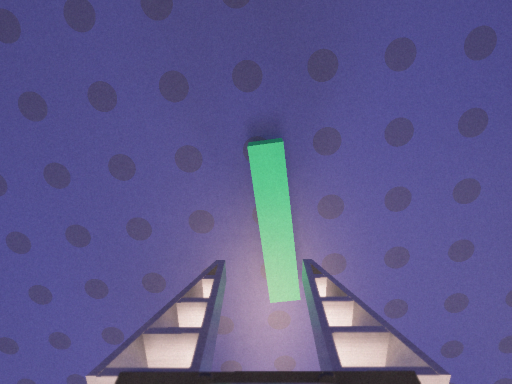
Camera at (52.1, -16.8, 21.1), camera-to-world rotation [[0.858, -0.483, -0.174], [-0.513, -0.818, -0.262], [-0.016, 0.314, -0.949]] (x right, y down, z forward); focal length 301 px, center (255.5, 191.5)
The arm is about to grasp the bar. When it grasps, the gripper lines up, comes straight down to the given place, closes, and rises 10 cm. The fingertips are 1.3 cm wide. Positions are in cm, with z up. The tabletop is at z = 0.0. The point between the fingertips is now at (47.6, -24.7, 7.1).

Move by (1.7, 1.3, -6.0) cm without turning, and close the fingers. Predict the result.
It's held firmly, and lifts cleanly.

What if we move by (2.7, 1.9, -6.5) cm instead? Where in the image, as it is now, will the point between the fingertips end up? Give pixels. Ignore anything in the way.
(282, 181)
